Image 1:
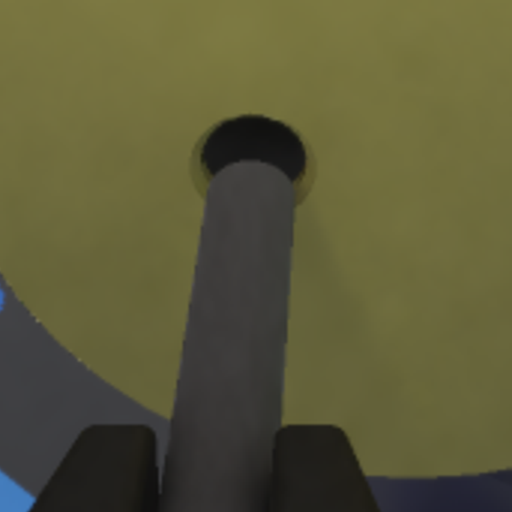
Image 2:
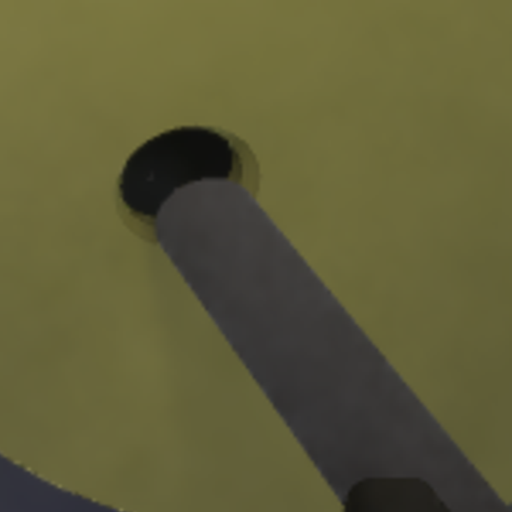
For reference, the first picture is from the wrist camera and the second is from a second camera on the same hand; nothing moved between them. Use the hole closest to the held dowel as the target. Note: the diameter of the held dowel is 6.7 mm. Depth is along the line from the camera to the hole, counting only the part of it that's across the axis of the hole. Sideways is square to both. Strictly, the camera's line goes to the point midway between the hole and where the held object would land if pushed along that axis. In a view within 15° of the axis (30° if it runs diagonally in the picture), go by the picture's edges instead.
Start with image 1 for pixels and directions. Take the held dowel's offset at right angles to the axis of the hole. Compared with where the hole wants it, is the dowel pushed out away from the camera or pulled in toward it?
Pushed out
